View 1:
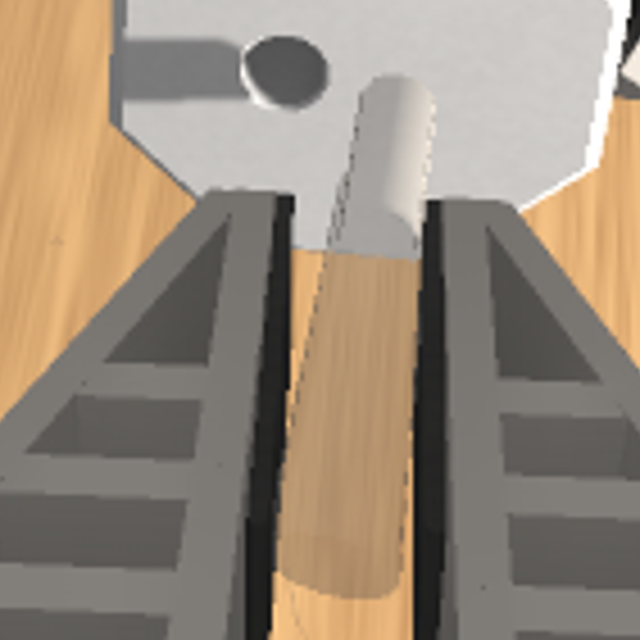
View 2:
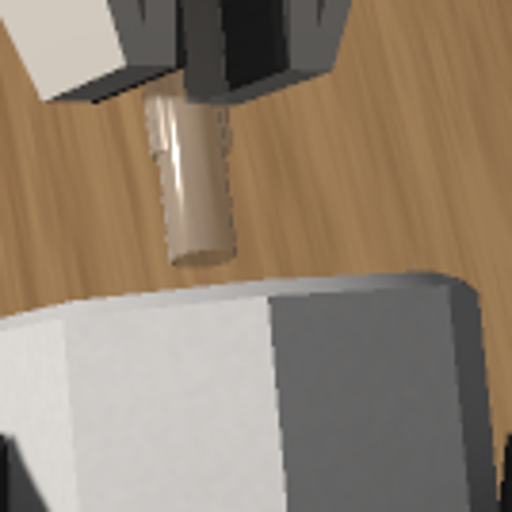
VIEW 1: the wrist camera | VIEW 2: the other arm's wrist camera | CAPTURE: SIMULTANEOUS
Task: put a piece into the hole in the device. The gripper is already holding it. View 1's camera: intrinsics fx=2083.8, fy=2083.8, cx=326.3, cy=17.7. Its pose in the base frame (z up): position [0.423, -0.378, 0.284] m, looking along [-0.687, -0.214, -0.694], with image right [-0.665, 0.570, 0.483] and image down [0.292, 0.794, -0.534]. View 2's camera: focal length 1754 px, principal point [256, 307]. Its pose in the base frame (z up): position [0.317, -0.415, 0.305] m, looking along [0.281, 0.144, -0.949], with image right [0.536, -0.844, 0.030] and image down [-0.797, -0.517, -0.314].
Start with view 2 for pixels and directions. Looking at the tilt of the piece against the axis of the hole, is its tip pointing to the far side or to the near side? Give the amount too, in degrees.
11° to the near side

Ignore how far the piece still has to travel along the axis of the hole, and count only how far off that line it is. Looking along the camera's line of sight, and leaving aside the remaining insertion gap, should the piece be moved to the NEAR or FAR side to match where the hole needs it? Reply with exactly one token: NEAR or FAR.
FAR

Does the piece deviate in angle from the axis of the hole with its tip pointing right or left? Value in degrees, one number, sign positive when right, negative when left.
1
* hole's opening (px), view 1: [282, 73]
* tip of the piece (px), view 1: [398, 100]
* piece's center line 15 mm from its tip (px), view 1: [366, 325]
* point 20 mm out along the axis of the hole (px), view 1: [258, 327]
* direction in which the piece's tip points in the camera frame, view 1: [0.13, -0.68, 0.72]
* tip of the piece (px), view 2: [203, 259]
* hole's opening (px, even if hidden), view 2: [291, 295]
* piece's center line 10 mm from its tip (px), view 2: [186, 99]
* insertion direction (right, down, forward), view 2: [0.09, 0.99, -0.05]
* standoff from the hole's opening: 2 mm
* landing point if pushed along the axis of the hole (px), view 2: [206, 299]
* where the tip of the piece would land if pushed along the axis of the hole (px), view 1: [398, 74]
